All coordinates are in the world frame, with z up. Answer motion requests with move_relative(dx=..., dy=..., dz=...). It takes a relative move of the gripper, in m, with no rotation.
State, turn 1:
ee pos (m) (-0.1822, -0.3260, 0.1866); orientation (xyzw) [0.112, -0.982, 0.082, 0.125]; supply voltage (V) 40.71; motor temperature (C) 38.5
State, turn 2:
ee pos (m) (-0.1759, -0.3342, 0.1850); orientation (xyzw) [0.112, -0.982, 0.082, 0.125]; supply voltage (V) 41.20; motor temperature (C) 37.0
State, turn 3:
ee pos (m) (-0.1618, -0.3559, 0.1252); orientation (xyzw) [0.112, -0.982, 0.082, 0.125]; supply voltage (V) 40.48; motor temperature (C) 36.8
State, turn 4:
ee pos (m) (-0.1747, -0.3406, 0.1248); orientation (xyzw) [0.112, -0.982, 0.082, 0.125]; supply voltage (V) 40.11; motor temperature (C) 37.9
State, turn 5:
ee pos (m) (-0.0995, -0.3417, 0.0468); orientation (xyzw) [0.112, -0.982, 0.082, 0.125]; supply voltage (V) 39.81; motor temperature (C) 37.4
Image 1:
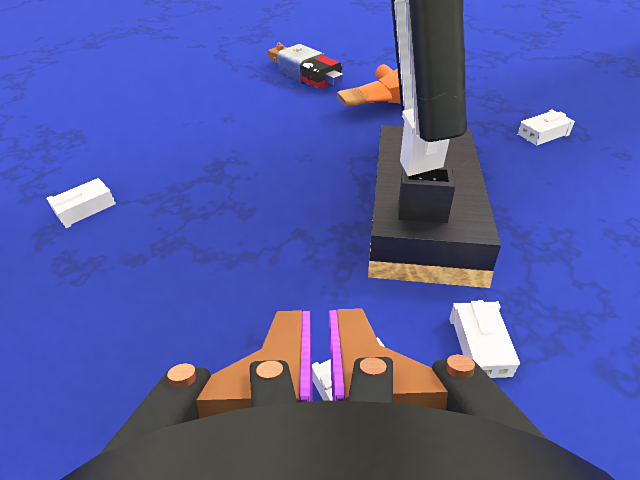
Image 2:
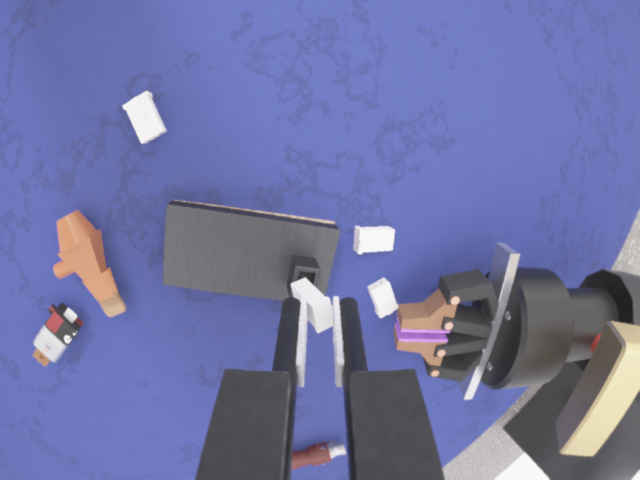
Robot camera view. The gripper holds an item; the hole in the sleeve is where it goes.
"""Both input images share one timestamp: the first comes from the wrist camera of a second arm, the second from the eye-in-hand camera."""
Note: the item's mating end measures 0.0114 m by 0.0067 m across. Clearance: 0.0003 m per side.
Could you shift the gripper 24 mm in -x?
move_relative(dx=-0.0240, dy=0.0000, dz=0.0000)
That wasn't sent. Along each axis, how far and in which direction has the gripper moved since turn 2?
(0.0764, -0.0075, -0.1382)
